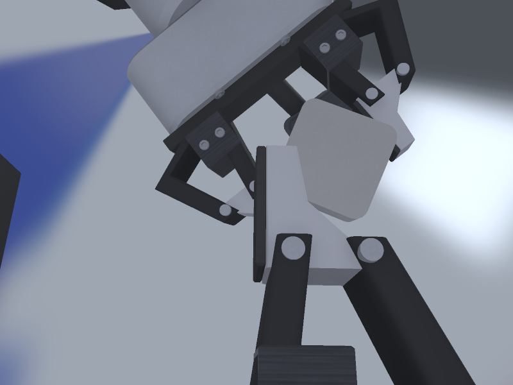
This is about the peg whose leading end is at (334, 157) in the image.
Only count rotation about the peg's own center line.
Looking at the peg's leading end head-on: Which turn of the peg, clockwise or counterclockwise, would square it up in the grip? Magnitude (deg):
Clockwise, 29 degrees
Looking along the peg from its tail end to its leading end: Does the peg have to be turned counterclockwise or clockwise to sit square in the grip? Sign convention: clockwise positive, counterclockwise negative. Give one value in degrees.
-29
